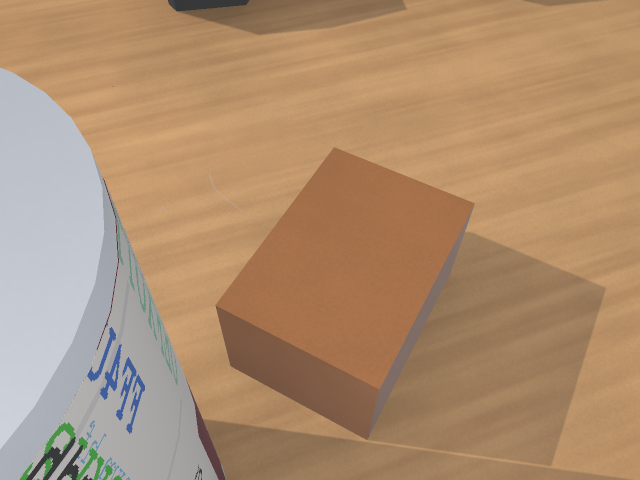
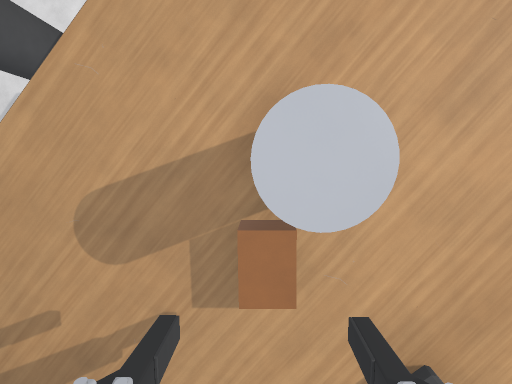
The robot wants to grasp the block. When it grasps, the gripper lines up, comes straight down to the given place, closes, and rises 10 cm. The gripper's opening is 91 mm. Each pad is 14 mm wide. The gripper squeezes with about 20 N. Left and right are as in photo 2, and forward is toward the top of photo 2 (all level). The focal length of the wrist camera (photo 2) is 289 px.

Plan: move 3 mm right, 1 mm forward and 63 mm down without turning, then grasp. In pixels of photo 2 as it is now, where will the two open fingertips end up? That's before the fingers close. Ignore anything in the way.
(207, 277) and (328, 278)

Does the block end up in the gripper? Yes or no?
No

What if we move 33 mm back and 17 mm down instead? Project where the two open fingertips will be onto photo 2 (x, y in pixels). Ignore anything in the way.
(189, 360) and (337, 362)

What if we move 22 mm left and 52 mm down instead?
(170, 284) and (295, 285)

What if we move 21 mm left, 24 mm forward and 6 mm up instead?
(135, 288) and (311, 290)

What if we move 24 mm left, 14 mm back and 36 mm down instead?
(161, 314) and (296, 315)

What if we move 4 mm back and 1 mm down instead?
(180, 331) and (347, 333)

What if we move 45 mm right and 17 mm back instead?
(262, 357) and (430, 359)

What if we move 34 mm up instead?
(157, 372) and (371, 376)
